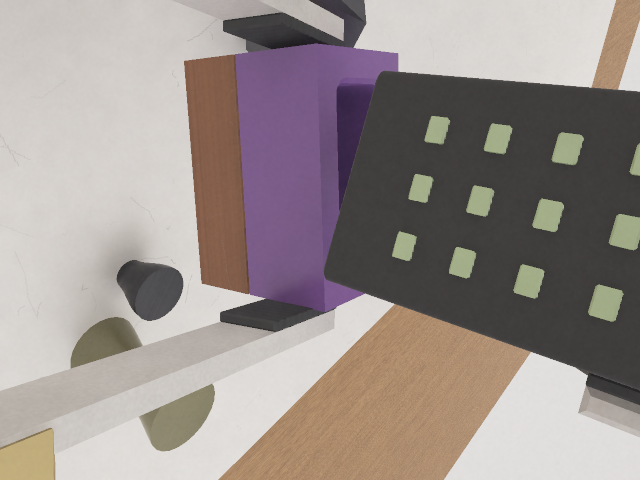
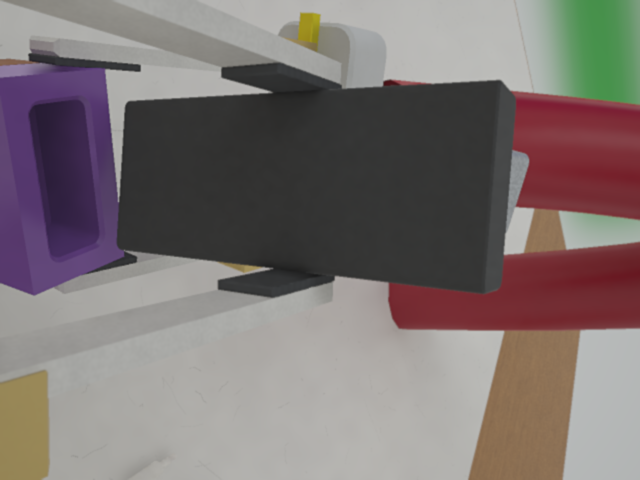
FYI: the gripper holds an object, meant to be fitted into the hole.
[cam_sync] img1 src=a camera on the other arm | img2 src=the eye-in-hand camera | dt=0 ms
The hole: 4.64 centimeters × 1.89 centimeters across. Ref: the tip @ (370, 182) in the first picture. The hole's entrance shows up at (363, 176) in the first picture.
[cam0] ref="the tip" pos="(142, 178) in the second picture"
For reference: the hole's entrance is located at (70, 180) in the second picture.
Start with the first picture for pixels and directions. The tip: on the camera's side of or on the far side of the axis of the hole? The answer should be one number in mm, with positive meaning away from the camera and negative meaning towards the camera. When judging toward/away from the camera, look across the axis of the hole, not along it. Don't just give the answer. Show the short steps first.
The first picture: tip at (370, 182), hole at (363, 176)
The second picture: tip at (142, 178), hole at (70, 180)
Let g be the gap along the axis, d the offset away from the first picture's camera, and s the offset downward in the first picture
s ≈ 1.3 mm
In the first picture it looks 1.6 mm out along the axis: 0.83 g + 0.56 d = 1.6
In the second picture it looks 20.0 mm out along the axis: 0.65 g - 0.73 d - 0.22 s = 20.0
Solving: g = 12.9 mm, d = -16.3 mm
Answer: -16.3
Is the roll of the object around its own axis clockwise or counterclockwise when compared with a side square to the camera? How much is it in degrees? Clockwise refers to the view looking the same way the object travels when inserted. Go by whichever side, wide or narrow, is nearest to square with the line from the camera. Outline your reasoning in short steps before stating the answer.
Across its tip, its midline runs from (343, 279) to (397, 84)
Square to the camera, that would run from (348, 279) to (393, 81)
So it's rolled about 6° clockwise
Answer: Clockwise, 6°
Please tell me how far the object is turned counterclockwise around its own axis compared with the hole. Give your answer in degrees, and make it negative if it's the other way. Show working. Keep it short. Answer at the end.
Across its tip, its midline runs from (343, 279) to (397, 84)
Matched to the hole, that would run from (360, 277) to (381, 77)
So it's rolled about 19° clockwise
Answer: -19
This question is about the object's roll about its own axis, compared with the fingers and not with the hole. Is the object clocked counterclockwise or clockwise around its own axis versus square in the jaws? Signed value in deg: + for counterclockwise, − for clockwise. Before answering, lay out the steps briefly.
Across its tip, its midline runs from (343, 279) to (397, 84)
Square in the fingers, that would run from (347, 279) to (394, 81)
So it's rolled about 4° clockwise
Answer: -4
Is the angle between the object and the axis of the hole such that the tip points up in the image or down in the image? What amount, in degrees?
Up, 8°
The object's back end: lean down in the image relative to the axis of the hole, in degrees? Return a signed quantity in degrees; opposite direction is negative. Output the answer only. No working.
8
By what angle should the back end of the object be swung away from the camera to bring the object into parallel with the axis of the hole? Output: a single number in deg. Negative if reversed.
-1
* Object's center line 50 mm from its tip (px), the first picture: (614, 235)
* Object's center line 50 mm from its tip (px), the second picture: (274, 182)
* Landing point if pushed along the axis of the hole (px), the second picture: (112, 171)
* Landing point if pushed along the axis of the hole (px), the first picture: (324, 180)
